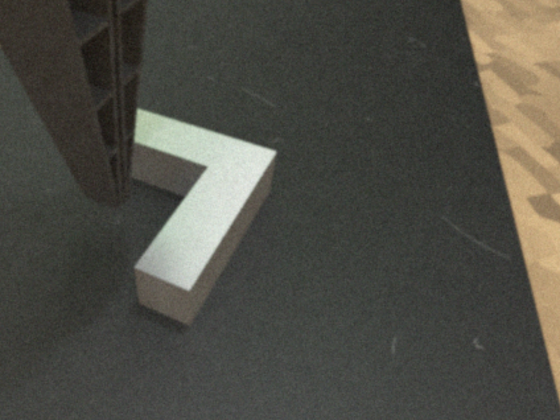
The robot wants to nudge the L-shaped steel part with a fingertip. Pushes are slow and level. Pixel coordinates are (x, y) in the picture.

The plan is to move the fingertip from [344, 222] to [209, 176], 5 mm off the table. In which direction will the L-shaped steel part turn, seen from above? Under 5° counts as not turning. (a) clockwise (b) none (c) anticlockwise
c
